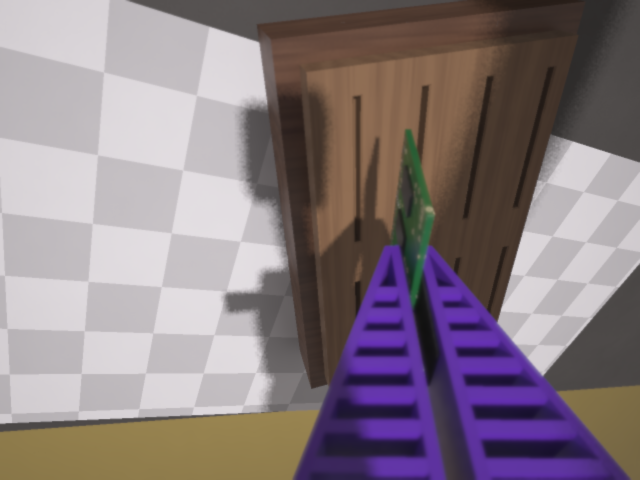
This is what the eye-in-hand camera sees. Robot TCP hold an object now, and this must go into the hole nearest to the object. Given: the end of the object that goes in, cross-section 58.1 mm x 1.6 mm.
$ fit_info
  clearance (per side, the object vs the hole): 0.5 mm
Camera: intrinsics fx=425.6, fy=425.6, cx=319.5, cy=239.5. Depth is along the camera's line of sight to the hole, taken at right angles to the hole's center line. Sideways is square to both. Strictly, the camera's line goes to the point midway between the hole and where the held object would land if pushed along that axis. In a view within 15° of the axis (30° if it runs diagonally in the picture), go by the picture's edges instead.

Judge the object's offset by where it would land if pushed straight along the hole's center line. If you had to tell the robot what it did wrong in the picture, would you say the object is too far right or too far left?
I'd say it's too far right.
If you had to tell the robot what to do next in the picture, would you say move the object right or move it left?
I'd say move it left.
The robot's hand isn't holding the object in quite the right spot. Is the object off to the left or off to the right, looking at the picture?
It's off to the right.
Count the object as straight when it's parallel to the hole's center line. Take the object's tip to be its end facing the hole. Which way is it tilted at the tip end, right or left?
right
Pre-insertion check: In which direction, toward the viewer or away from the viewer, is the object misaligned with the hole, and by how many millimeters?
Toward the viewer, 1.8 mm
